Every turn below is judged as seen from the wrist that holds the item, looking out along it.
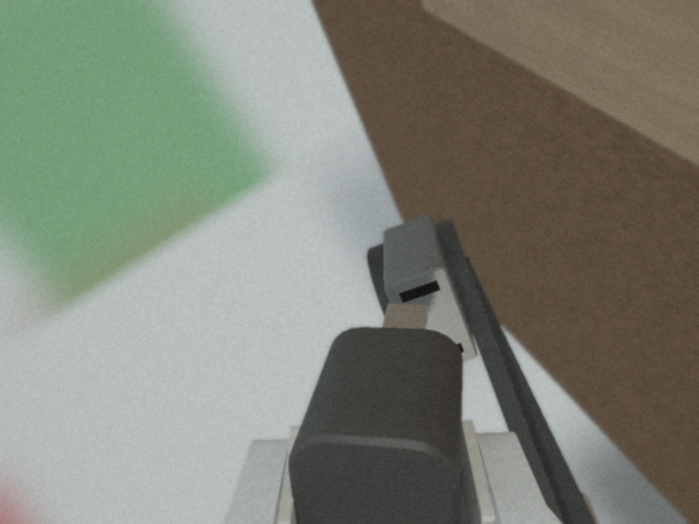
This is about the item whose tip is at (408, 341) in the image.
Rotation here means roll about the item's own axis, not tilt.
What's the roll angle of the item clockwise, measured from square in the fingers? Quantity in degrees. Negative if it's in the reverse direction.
0

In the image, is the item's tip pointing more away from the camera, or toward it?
away
